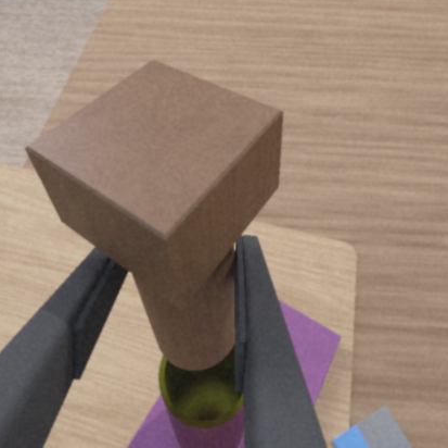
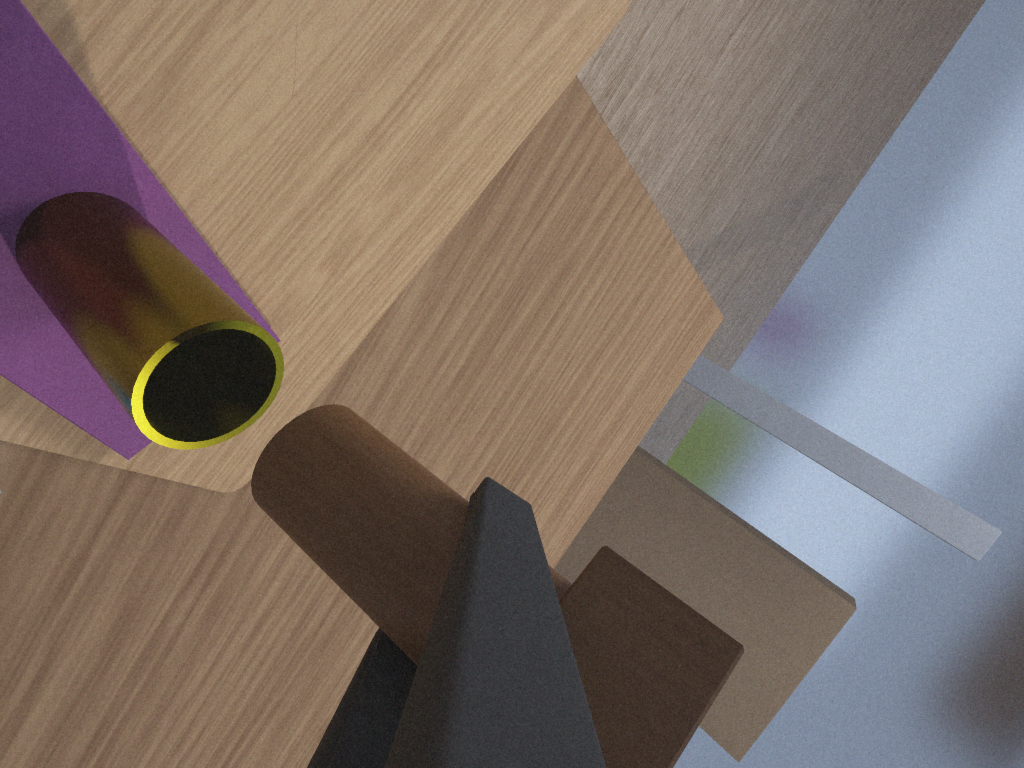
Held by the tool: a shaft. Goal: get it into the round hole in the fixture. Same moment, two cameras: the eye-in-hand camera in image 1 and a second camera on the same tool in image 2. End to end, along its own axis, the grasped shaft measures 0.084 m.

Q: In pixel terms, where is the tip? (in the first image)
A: (197, 324)
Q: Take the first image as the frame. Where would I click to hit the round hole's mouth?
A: (205, 371)
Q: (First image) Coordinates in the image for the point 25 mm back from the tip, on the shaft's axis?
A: (189, 285)
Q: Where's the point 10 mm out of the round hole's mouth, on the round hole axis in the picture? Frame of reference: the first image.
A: (204, 362)
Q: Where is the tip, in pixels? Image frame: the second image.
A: (310, 459)
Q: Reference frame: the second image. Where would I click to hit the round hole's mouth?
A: (214, 387)
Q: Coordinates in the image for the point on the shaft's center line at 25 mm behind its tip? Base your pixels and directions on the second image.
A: (391, 531)
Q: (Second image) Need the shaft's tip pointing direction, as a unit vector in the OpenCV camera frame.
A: [-0.75, -0.49, 0.45]
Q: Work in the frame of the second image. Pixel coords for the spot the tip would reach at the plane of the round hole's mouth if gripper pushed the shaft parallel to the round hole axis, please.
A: (236, 381)
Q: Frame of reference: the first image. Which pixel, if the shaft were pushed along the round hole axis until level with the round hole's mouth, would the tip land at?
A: (200, 357)
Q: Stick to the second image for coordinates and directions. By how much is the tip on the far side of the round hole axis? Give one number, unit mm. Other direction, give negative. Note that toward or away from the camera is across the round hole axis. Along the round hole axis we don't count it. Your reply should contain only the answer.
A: 3
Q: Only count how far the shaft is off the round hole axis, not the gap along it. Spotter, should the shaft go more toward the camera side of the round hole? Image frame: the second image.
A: Yes
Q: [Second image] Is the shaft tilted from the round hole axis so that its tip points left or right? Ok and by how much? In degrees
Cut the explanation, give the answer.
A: 3.7 degrees left
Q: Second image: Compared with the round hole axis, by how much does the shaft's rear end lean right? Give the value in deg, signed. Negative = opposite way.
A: 3.7
